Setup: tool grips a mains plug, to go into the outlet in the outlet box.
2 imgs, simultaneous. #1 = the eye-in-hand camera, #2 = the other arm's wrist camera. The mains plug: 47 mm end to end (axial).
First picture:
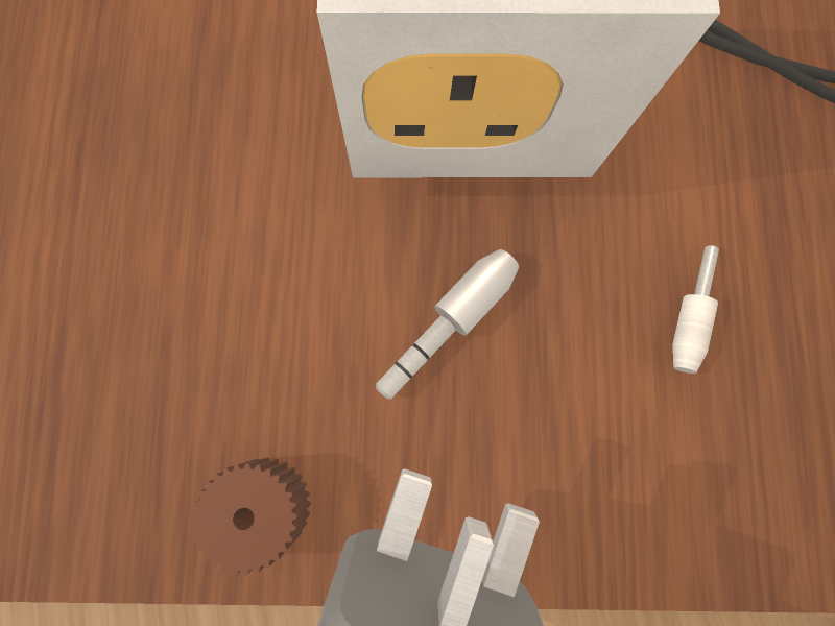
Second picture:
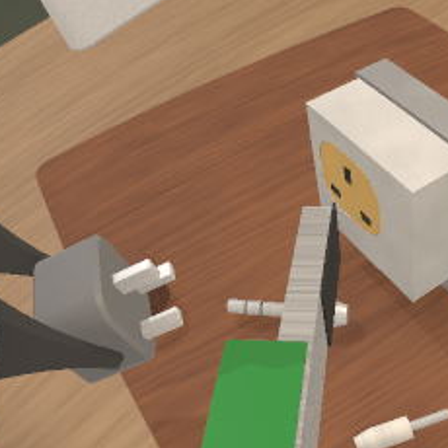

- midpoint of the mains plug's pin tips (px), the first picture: [475, 510]
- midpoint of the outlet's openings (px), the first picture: [459, 108]
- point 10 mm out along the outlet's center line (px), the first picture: [460, 150]
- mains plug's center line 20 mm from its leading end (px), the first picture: [440, 614]
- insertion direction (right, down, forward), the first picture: [-0.01, -0.98, 0.18]
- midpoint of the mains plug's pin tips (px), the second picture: [164, 279]
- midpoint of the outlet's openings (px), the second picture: [348, 188]
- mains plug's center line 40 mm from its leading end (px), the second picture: [77, 318]
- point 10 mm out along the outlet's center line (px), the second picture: [329, 199]
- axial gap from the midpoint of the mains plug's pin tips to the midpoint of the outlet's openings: 84 mm
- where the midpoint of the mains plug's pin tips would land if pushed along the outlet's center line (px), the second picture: [347, 176]
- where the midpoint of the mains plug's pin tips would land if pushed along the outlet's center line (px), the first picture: [463, 89]
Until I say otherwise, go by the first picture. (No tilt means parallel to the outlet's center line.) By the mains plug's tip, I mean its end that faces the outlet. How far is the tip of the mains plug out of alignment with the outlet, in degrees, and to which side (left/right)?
20 degrees, right
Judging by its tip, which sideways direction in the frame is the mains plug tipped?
Right
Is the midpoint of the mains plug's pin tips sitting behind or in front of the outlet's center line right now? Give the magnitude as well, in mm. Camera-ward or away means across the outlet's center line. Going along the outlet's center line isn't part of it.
in front, 7 mm
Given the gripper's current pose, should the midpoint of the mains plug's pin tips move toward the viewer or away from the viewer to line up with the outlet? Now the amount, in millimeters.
away, 7 mm
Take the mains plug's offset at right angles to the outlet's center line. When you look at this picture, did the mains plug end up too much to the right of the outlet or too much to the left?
right
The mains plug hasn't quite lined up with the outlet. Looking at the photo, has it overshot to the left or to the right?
It has overshot to the right.
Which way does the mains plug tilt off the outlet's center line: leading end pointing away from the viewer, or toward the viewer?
toward
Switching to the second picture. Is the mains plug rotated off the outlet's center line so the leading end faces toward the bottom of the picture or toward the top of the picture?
down
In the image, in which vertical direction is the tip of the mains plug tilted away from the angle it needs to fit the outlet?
Down
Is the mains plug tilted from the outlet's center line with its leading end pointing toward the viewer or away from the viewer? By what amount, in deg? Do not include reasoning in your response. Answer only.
toward, 21°
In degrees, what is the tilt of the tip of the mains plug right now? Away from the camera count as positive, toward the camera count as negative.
-21°
